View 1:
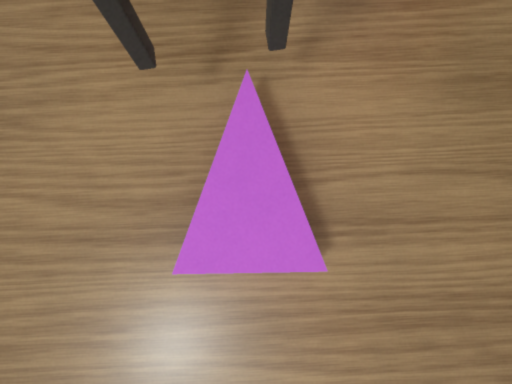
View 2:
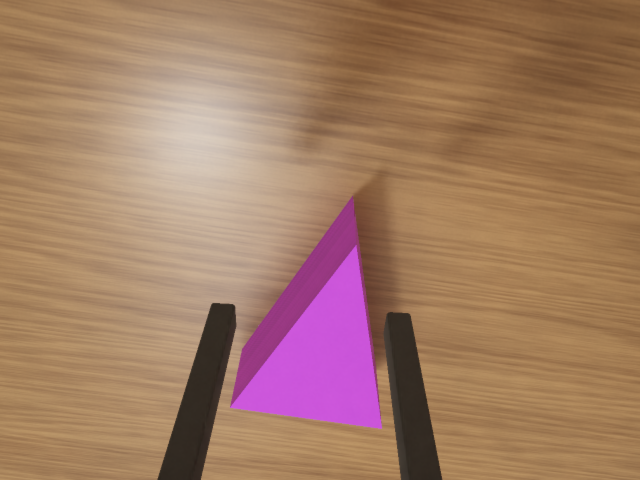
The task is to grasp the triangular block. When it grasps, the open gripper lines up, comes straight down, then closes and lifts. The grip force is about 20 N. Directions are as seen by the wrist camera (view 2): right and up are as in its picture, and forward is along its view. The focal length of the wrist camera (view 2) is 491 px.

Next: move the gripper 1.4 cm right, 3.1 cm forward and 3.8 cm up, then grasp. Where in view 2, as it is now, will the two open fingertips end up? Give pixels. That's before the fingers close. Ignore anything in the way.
(290, 194) and (412, 201)

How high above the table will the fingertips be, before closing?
1.9 cm

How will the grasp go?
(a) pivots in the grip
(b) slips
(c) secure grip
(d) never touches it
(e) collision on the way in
d

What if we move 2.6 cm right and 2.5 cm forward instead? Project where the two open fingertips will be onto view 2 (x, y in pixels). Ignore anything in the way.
(324, 304) and (450, 311)

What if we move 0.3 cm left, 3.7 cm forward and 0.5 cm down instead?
(243, 313) and (362, 319)

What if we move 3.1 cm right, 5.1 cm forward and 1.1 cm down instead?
(336, 323) and (445, 329)

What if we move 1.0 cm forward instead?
(241, 311) and (380, 318)

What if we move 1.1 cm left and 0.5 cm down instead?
(199, 333) and (348, 341)

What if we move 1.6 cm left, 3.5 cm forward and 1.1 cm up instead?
(208, 269) and (328, 275)

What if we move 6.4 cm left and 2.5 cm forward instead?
(59, 304) and (186, 311)
